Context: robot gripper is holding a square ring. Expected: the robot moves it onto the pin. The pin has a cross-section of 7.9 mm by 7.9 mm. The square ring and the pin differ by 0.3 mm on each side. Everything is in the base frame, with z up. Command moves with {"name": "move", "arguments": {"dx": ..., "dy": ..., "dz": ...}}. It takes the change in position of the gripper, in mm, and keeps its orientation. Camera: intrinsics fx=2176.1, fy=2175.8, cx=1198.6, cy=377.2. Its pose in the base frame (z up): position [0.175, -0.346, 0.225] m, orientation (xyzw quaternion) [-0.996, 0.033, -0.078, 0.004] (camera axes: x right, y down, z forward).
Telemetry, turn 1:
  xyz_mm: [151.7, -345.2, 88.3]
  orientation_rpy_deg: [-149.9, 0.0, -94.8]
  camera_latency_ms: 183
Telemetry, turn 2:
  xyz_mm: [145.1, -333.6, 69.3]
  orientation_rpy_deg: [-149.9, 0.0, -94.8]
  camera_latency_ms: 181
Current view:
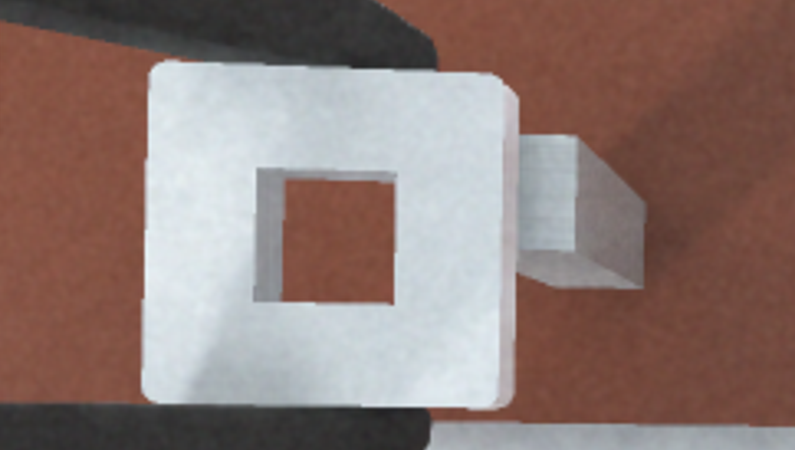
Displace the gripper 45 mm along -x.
{"name": "move", "arguments": {"dx": -45.0, "dy": 0.0, "dz": 0.0}}
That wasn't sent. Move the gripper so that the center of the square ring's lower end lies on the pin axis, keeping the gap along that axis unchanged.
{"name": "move", "arguments": {"dx": 10.7, "dy": 3.1, "dz": 0.0}}
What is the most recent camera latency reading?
181 ms
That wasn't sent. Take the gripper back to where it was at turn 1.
{"name": "move", "arguments": {"dx": 6.6, "dy": -11.6, "dz": 19.0}}
